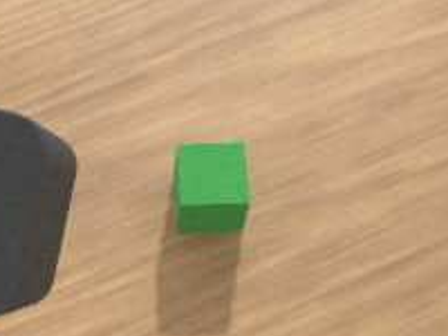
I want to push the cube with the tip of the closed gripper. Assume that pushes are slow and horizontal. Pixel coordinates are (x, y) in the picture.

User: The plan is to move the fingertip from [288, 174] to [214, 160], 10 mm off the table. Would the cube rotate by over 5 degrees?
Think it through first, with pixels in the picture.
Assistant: In the picture, it goes mostly left.
The center of mass is at [210, 188].
The push's line passes above the center of mass.
Pushing left, above the center of mass, turns it counterclockwise.
Answer: Yes
